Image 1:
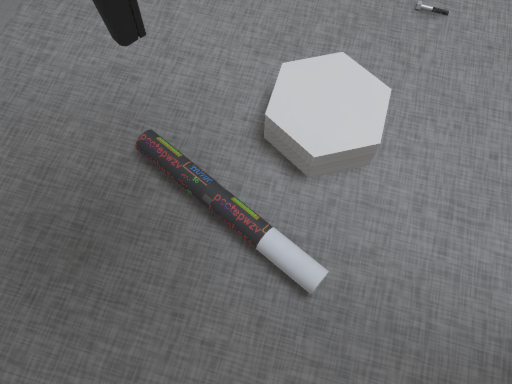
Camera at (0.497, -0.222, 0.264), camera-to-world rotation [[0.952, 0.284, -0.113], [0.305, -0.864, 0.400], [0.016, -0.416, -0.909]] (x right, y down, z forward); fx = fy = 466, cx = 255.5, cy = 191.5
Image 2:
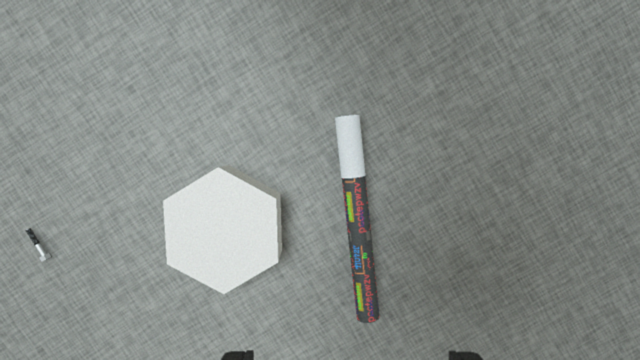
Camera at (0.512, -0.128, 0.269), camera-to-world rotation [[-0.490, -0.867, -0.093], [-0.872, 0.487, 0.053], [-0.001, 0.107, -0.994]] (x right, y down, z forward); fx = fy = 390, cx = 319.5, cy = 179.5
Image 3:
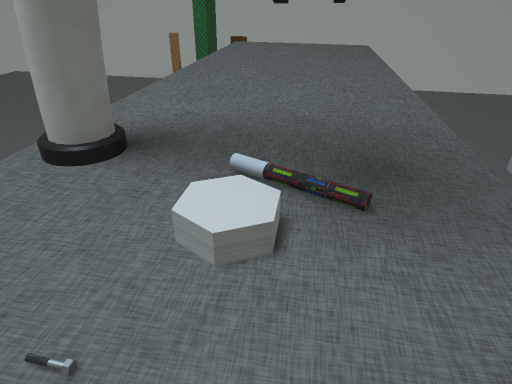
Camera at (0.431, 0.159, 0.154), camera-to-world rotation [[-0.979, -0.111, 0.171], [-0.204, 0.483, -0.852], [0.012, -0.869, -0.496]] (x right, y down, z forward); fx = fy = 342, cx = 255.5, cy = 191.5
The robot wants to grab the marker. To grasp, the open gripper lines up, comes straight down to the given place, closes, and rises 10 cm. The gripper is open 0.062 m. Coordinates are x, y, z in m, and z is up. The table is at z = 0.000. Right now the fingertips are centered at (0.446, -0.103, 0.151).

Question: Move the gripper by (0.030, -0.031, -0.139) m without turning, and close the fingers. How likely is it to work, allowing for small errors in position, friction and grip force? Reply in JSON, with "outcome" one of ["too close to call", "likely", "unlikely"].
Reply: {"outcome": "too close to call"}

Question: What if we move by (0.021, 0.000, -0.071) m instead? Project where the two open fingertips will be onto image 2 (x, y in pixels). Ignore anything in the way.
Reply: (257, 243) and (382, 243)

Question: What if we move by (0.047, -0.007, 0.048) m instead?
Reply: (115, 277) and (448, 278)

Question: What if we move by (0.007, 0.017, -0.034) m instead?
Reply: (223, 316) and (375, 317)

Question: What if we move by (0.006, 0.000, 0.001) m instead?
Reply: (244, 342) and (440, 343)

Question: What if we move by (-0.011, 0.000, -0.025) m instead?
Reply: (278, 344) and (439, 345)
